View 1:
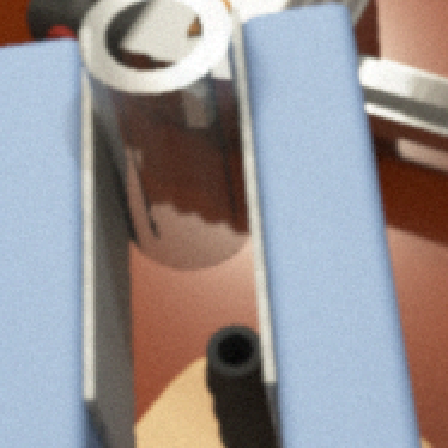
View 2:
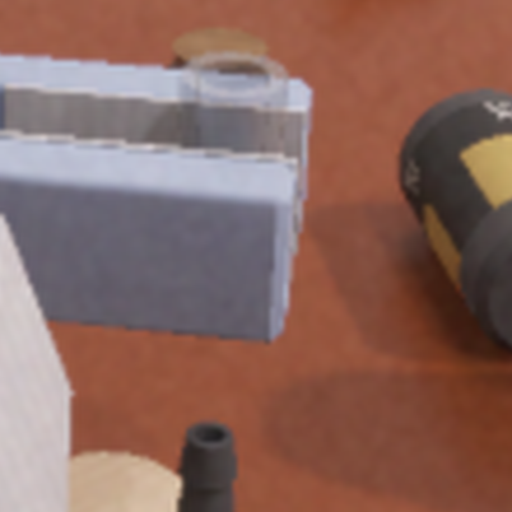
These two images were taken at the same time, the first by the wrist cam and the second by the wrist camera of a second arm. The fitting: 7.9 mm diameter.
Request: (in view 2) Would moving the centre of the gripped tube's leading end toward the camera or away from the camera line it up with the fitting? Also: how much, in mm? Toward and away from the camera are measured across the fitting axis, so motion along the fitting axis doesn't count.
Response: toward, 1 mm
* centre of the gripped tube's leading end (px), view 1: (192, 214)
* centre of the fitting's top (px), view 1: (235, 349)
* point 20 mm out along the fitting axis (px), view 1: (211, 244)
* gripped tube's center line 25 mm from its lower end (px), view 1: (155, 42)
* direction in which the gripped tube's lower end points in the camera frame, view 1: [0.19, 0.66, 0.73]
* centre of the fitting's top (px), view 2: (209, 434)
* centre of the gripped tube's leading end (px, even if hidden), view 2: (224, 266)
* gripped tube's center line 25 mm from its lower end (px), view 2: (233, 83)
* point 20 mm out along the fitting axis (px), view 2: (216, 300)
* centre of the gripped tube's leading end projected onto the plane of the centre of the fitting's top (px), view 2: (215, 429)
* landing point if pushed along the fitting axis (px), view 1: (222, 345)
